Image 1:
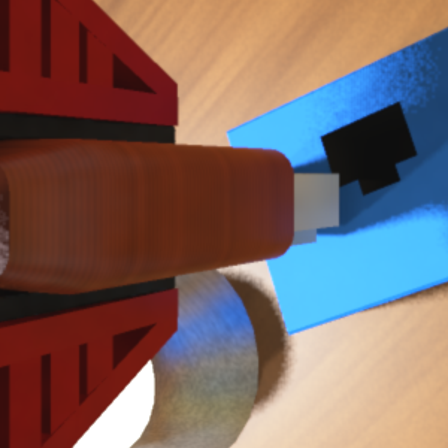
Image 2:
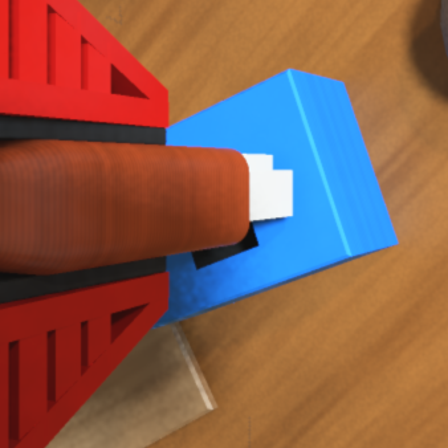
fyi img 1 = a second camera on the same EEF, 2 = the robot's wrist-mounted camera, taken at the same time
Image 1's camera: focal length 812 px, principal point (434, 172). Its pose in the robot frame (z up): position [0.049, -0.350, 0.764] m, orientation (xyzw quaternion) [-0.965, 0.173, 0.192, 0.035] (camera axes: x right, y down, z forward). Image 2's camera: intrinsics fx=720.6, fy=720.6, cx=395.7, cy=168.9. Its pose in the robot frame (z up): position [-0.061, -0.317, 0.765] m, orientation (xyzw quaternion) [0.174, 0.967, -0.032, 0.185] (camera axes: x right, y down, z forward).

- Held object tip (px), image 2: (258, 192)
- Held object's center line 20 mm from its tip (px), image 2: (168, 197)
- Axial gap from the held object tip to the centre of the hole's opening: 2.4 mm
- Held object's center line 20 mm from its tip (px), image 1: (201, 204)
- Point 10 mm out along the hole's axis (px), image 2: (178, 241)
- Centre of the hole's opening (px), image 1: (367, 145)
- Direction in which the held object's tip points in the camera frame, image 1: [0.38, 0.00, 0.93]
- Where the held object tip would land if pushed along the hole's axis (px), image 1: (310, 198)
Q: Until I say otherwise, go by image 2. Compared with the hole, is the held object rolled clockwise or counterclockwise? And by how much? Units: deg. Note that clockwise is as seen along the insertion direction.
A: 20° clockwise
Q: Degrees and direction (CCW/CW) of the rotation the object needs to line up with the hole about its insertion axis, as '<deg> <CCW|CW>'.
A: 20 CCW
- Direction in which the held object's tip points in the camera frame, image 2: [0.38, 0.00, 0.93]
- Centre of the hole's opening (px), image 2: (220, 235)
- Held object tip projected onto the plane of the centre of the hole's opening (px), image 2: (267, 191)
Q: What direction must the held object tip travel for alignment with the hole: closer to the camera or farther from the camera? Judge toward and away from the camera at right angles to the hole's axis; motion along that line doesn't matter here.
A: Farther
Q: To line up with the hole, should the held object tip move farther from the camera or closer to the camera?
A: Farther
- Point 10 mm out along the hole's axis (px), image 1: (328, 142)
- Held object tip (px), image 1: (300, 199)
